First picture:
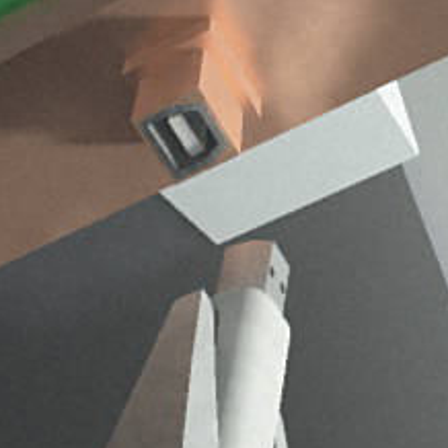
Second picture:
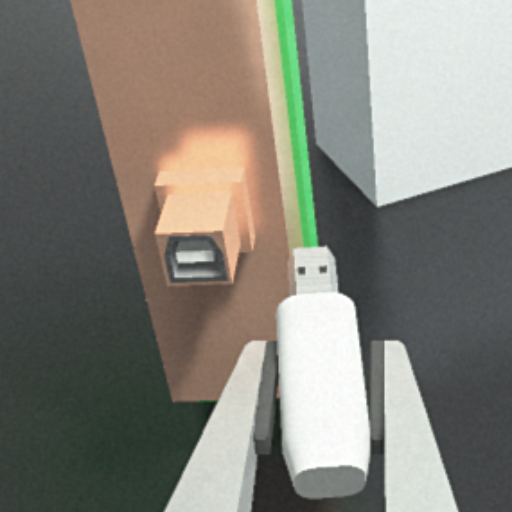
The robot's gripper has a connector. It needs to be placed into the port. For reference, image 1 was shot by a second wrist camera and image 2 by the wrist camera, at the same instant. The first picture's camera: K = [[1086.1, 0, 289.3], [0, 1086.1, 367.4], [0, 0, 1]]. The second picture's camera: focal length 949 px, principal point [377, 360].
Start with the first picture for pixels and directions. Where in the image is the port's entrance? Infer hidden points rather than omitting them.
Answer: [185, 138]
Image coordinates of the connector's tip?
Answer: [259, 259]
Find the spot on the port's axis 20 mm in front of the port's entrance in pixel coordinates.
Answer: [174, 213]
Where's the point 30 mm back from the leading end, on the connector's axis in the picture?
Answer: [231, 416]
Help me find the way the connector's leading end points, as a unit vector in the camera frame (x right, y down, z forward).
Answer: [0.11, -0.76, 0.65]
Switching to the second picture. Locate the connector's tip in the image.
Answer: [311, 262]
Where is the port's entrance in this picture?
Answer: [194, 259]
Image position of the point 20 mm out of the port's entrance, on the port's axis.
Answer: [175, 330]
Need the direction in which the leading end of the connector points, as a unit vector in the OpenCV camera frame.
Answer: [-0.10, -0.76, 0.64]
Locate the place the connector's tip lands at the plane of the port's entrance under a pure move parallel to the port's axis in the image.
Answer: [312, 250]
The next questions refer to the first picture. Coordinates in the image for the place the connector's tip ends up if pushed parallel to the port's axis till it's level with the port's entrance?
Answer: [260, 245]
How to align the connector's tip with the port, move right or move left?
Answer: Left
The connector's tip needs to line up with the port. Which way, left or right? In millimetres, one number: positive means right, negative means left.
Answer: -12
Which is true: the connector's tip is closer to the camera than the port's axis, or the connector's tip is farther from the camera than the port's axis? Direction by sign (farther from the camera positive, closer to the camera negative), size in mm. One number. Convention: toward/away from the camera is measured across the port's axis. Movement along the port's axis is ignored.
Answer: 17
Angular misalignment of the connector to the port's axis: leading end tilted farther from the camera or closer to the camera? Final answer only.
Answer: Closer
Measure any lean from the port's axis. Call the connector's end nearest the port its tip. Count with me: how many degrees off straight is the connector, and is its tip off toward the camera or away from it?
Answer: 10.1 degrees, toward the camera.
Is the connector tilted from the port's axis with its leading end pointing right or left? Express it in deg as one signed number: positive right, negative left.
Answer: 5.1
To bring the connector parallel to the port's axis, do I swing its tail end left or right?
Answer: Right
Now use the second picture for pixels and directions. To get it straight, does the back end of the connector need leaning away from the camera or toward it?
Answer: Toward the camera
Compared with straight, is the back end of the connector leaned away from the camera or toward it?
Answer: Away from the camera
